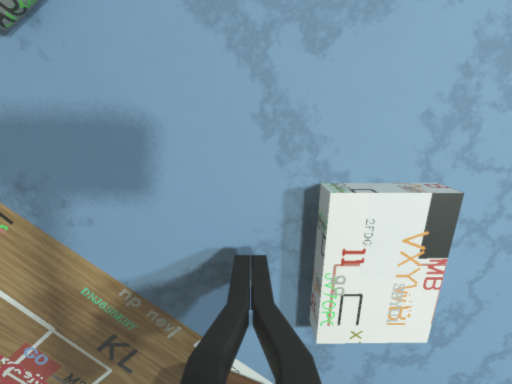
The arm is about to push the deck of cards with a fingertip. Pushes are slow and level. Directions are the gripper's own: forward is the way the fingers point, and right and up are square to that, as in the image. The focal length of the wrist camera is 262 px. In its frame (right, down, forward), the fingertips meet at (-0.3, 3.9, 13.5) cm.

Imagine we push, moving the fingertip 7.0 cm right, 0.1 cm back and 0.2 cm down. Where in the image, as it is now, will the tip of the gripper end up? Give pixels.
(385, 269)

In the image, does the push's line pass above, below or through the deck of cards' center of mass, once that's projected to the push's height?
Through it

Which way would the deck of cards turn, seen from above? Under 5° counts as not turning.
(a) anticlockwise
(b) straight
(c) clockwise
b
